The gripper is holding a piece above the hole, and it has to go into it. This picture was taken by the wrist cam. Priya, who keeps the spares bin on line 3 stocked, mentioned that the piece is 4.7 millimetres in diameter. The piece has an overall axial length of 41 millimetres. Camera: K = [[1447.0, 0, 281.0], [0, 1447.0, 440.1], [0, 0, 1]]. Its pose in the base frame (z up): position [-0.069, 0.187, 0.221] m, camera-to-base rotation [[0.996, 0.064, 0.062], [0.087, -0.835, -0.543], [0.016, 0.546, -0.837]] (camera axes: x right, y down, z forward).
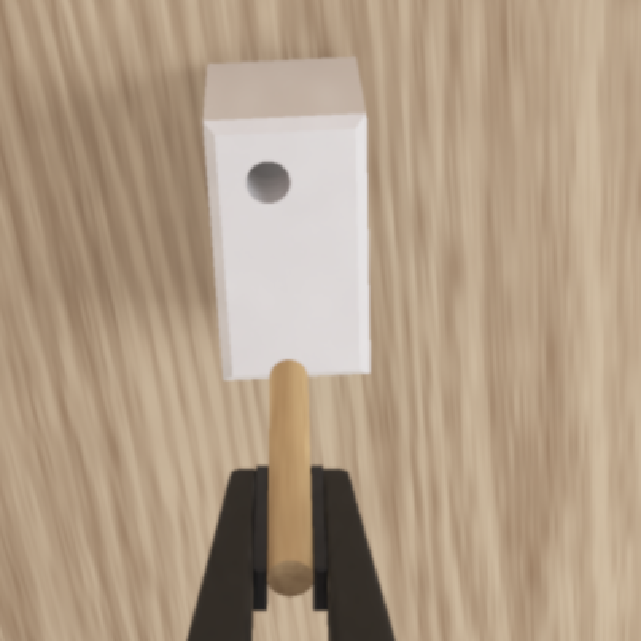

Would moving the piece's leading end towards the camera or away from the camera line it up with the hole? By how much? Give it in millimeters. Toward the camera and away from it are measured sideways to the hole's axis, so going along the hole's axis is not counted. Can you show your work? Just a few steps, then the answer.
Tip at (288, 375), hole at (268, 182)
Gap along the axis ≈ 39.1 mm
Pushed straight in, it lands at (283, 241)
Its miss has a component of 58.9 px away from the camera
Scale that way ≈ 6.33 px/mm
Offset = 58.9 / 6.33 = 9.3 mm
So: Towards, 9.3 mm
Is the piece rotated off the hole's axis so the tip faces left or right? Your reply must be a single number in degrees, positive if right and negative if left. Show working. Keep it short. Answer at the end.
Tip at (288, 375)
30 mm back along its center line: (289, 517)
If it were straight, that would be at (294, 517)
The difference has a component of 4.6 px left
At about 9.29 px/mm, that's 4.6 / 9.29 = 0.5 mm
Its back end leans asin(0.5 / 30) = 1° that way, so its tip points right
So: 1
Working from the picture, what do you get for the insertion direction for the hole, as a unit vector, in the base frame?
[0.00, 0.00, -1.00]
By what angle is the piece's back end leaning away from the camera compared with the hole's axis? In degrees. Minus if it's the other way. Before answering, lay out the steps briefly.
If it were straight, the piece would be seen about 31° from end-on
It's seen about 31° from end-on
Its back end leans 31 - 31 = 0°
So: 0
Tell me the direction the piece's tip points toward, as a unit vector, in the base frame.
[0.02, 0.00, -1.00]
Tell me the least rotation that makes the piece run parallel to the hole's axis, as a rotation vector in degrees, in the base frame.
[0, 1, 0]
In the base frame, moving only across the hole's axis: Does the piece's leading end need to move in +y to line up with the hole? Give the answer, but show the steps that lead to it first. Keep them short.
Move right ≈ -1.9 mm, along [0.99, 0.11, 0.00]
Move away from the camera ≈ -9.3 mm, along [0.11, -0.99, 0.00]
y: -1.9 × 0.11 + -9.3 × -0.99 = 9.0 mm
So: Yes
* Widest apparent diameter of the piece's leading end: 38 px
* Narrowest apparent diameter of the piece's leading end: 32 px
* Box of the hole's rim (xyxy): [245, 161, 290, 203]
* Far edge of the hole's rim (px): (268, 203)
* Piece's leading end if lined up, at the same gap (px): (271, 310)
